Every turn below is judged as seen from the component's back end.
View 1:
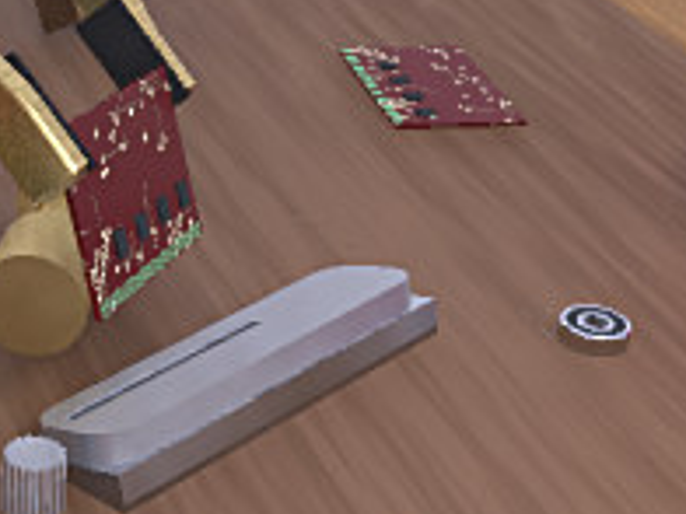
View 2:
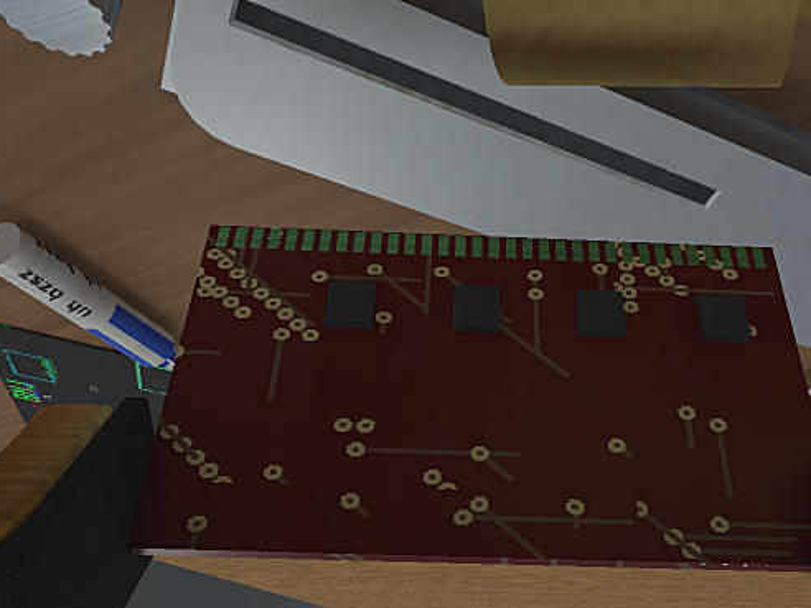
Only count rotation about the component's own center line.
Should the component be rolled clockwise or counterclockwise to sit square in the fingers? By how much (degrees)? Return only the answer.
3 degrees counterclockwise
